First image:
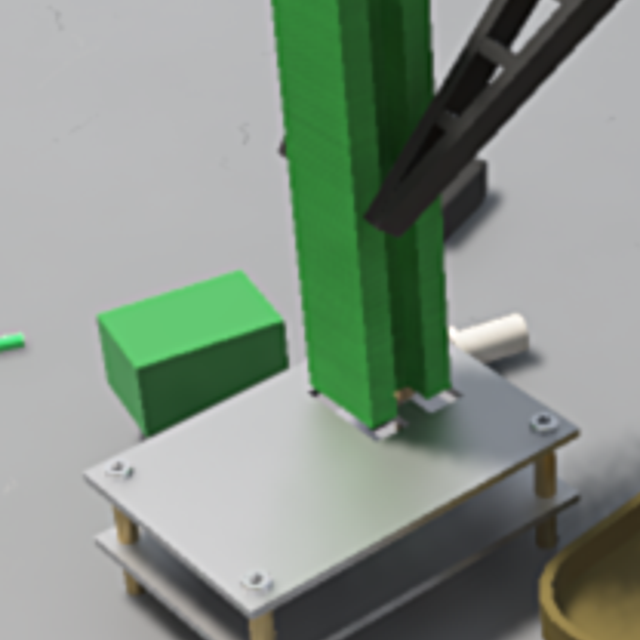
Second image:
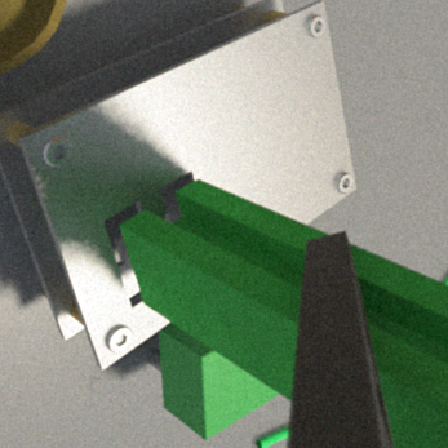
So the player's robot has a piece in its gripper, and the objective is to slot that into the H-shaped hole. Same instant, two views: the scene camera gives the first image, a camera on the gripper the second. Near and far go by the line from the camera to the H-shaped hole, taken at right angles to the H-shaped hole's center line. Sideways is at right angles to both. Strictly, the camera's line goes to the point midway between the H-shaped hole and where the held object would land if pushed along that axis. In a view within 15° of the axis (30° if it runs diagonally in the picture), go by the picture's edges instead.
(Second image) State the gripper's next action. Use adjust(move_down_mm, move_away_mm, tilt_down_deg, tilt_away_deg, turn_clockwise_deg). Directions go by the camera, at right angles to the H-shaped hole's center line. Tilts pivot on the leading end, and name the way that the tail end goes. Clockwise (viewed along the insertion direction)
adjust(0.6, -0.8, 0, 0, 0)
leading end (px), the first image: [380, 387]
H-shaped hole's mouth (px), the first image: [385, 393]
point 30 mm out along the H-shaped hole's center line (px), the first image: [377, 281]
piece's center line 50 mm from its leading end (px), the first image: [365, 195]
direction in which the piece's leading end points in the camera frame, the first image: [0.03, 0.78, 0.63]
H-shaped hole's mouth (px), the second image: [162, 238]
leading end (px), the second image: [170, 239]
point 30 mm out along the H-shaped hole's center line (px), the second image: [240, 280]
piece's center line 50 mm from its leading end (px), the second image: [314, 317]
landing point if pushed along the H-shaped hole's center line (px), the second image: [166, 237]
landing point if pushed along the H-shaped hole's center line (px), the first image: [381, 395]
